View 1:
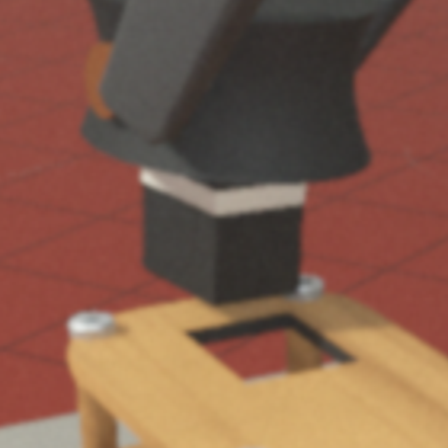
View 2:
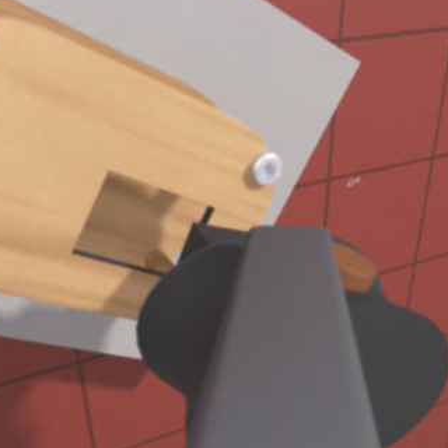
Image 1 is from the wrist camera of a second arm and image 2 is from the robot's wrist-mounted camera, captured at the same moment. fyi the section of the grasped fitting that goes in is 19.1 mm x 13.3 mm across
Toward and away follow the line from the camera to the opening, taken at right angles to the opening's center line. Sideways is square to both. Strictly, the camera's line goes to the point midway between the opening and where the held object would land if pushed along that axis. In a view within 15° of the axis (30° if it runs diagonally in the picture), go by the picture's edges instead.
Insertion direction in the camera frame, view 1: [0.03, 0.95, 0.32]
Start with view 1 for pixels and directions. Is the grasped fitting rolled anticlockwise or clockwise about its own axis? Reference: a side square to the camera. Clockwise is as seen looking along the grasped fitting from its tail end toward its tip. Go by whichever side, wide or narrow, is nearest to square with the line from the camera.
Anticlockwise
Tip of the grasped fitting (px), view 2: (224, 258)
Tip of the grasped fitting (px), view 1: (219, 282)
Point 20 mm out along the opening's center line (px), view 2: (192, 286)
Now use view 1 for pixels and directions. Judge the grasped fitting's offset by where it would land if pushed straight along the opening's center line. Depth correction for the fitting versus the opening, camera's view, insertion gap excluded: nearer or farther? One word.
nearer
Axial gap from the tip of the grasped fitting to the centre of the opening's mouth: 4 mm
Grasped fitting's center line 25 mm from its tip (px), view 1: (224, 99)
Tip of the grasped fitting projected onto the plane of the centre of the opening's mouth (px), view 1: (221, 313)
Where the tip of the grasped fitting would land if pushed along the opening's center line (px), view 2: (214, 248)
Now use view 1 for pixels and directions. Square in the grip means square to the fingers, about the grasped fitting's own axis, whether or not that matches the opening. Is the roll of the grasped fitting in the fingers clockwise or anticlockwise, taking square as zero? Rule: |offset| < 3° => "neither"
Clockwise
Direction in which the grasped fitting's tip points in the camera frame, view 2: [-0.47, -0.57, 0.67]
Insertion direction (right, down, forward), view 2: [-0.50, -0.51, 0.69]
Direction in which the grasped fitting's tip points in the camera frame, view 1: [-0.04, 0.95, 0.30]
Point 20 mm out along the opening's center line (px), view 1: (263, 196)
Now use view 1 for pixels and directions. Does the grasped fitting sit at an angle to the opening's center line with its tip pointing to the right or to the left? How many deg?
Left, 4°
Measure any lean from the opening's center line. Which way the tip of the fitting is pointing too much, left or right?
It points too much to the left.
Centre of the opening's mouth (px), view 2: (146, 229)
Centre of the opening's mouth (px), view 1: (268, 345)
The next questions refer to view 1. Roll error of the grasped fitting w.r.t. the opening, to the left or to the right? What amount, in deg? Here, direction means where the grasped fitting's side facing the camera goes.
Right, 8°
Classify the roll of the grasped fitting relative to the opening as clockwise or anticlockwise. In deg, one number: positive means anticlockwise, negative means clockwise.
8
